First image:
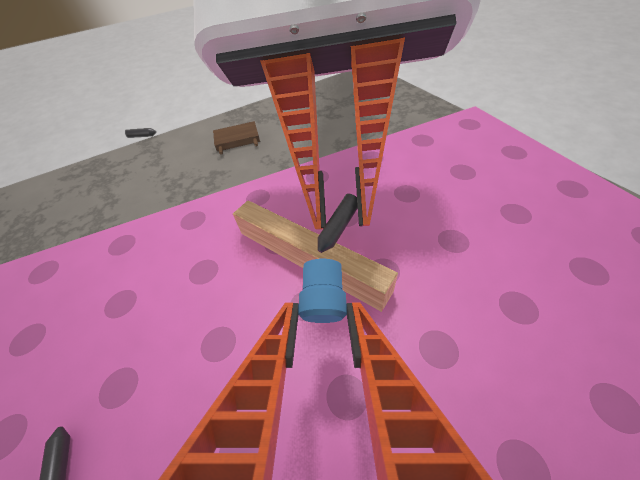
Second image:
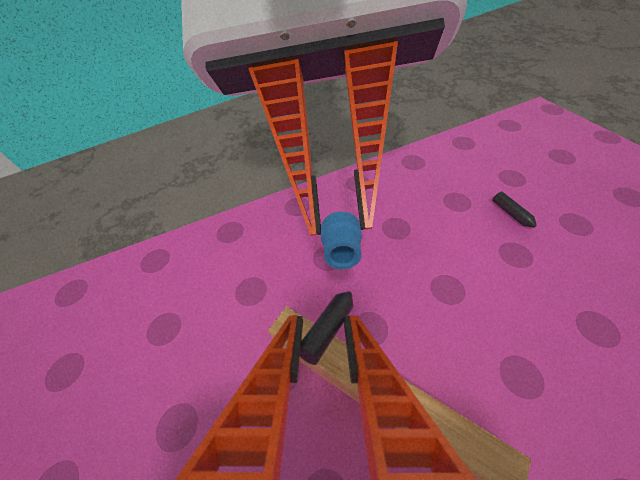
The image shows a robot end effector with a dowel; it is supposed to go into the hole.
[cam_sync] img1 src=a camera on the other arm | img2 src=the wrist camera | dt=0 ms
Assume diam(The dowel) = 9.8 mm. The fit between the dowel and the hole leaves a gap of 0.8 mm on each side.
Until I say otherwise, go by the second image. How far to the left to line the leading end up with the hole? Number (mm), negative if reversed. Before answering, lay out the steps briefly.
Leading end at [349, 293], hole at [342, 256]
Gap along the axis ≈ 12.7 mm
Pushed straight in, it lands at [347, 272]
Its miss has a component of 3.5 px to the right
Scale that way ≈ 2.08 px/mm
Offset = 3.5 / 2.08 = 1.7 mm
Answer: 1.7
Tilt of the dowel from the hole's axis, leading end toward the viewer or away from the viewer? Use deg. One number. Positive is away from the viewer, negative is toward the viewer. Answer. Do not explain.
4
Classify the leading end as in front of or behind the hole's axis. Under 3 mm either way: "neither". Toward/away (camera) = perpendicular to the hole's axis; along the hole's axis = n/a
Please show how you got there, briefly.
The second image: leading end at [349, 293], hole at [342, 256]
The first image: leading end at [319, 251], hole at [322, 266]
Let g be the gap along the axis, d the offset away from the second image's camera, and s the offset to the right in the second image
s ≈ 1.7 mm
In the second image it looks 17.0 mm out along the axis: 0.7 g + 0.72 d - 0.01 s = 17.0
In the first image it looks 7.6 mm out along the axis: 0.93 g - 0.37 d - 0.01 s = 7.6
Solving: g = 12.7 mm, d = 11.3 mm
Answer: Behind
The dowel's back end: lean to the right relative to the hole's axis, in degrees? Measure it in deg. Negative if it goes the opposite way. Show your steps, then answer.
Leading end at [349, 293]
30 mm back along its center line: [314, 344]
If it were straight, that would be at [355, 355]
The difference has a component of 40.2 px to the left
At about 2.58 px/mm, that's 40.2 / 2.58 = 15.6 mm
Its back end leans asin(15.6 / 30) = 31° that way, so its leading end points to the right
Answer: -31
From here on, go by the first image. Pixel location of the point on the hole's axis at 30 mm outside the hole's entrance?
[322, 210]
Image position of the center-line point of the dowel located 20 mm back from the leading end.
[338, 221]
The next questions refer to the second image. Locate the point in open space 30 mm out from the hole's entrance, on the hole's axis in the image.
[347, 310]
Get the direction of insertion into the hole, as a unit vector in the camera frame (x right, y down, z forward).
[0.00, -0.65, 0.76]
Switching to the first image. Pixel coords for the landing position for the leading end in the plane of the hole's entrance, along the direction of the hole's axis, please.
[319, 274]
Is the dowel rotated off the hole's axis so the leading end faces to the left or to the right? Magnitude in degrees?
31° left
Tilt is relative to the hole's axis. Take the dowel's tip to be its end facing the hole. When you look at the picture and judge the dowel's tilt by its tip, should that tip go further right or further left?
The tip should go further right.
